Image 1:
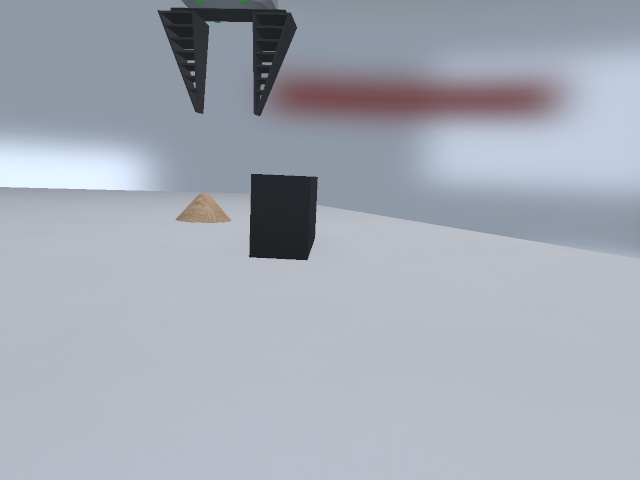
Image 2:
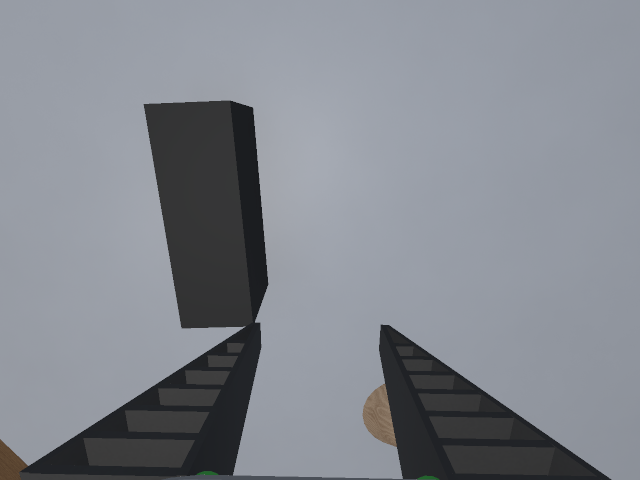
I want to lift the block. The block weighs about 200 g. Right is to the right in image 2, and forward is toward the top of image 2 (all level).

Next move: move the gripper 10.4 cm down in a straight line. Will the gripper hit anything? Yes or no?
Yes
